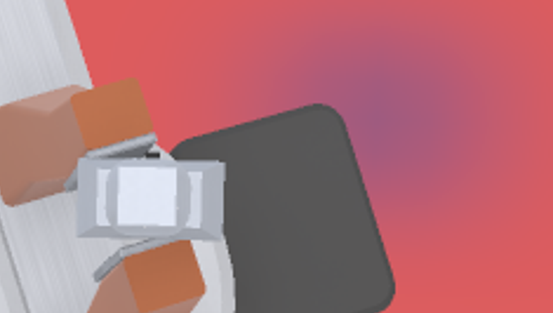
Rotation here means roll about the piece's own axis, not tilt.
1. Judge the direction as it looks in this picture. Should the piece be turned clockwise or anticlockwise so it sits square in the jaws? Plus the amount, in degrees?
19.7° anticlockwise
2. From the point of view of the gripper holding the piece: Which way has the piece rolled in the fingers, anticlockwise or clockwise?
Anticlockwise
